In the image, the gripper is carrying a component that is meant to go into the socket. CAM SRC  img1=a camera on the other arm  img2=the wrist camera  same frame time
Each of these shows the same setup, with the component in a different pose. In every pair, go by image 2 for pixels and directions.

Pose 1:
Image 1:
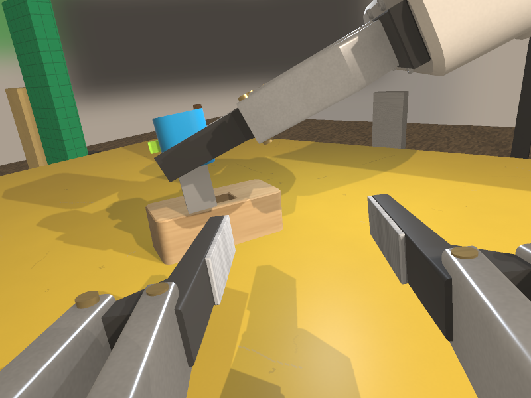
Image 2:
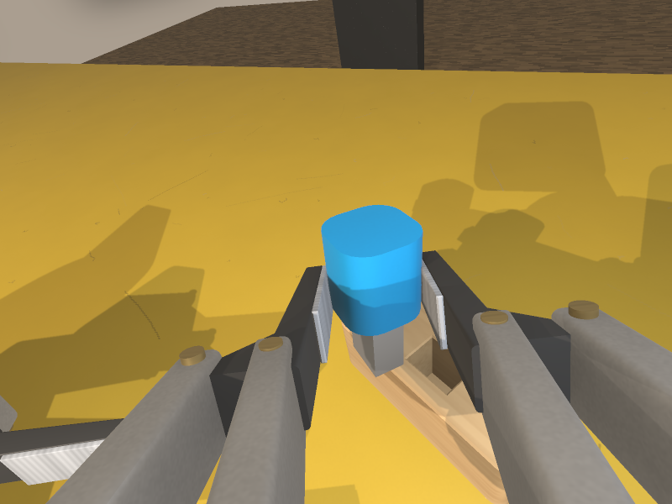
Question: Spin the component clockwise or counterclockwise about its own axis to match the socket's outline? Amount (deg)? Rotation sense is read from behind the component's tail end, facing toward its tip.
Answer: counterclockwise, 11°

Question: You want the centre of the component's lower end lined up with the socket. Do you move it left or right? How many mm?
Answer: right, 20.1 mm

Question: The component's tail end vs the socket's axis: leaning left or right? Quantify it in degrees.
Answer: right, 3°

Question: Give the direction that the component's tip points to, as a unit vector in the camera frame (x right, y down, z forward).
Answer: [0.10, 0.83, 0.55]

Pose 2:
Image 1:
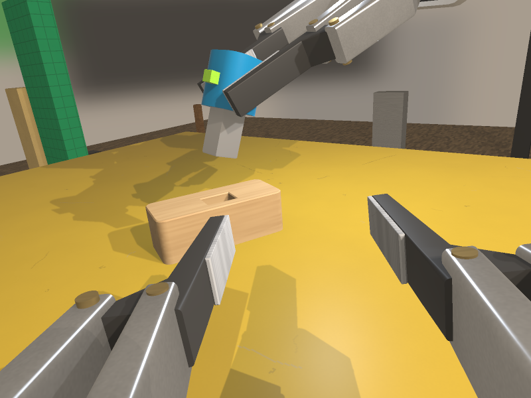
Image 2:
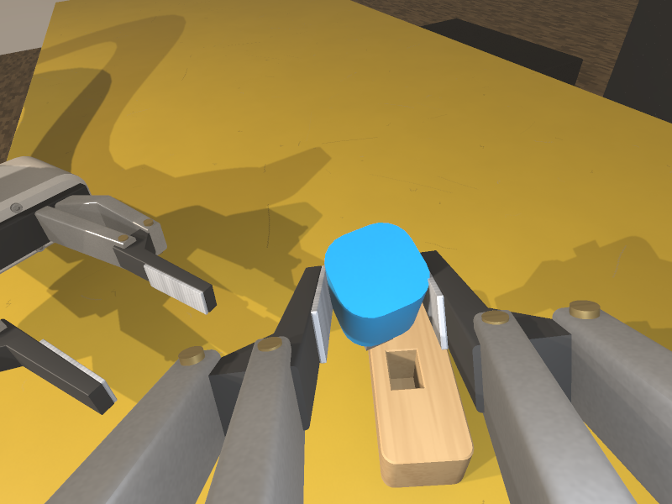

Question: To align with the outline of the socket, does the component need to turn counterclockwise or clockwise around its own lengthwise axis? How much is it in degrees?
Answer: clockwise, 20°

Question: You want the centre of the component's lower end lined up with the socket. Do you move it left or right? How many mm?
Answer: right, 13.6 mm

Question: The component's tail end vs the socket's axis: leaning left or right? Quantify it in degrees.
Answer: right, 4°

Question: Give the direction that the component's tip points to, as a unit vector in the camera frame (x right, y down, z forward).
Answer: [0.05, 0.47, 0.88]

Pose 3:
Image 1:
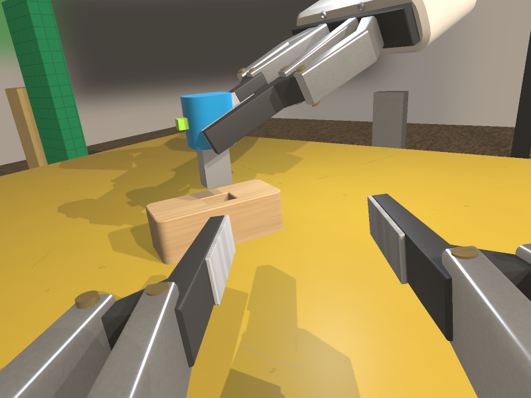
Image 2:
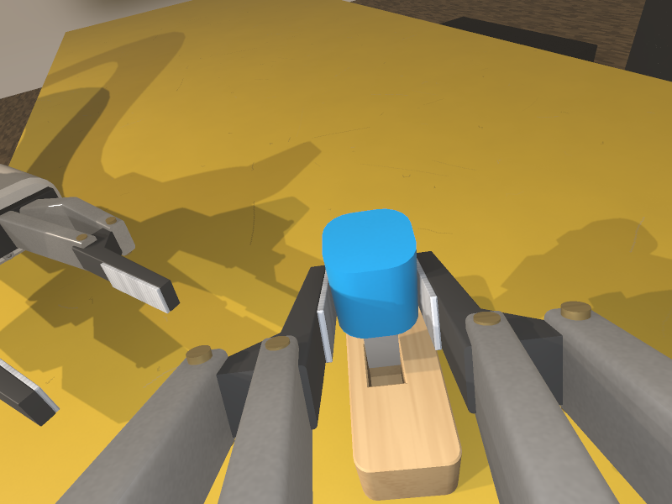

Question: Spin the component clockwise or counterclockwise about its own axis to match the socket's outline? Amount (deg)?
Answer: 0°

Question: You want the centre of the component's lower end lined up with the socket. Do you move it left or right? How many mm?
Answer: 0.0 mm

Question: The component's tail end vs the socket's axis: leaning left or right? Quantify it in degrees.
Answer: 0°

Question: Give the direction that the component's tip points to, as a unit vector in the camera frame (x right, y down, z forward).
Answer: [0.15, 0.74, 0.66]
